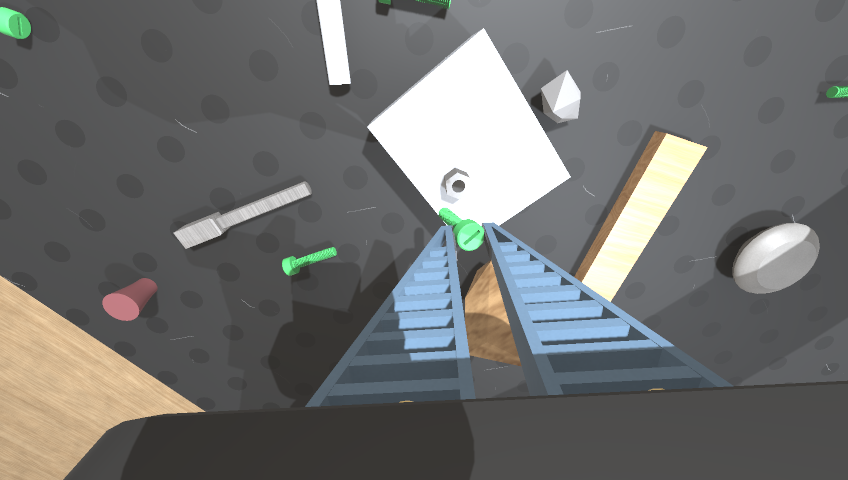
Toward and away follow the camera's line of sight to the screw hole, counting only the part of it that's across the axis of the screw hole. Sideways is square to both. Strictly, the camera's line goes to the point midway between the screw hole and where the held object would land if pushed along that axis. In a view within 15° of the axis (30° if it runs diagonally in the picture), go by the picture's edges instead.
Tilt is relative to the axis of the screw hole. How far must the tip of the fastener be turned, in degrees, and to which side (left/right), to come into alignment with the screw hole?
14 degrees, right

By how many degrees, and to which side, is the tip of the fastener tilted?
14° to the left

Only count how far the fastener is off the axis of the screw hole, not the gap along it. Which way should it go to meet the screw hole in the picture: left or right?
Right

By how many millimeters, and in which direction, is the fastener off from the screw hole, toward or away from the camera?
7.1 mm away from the camera
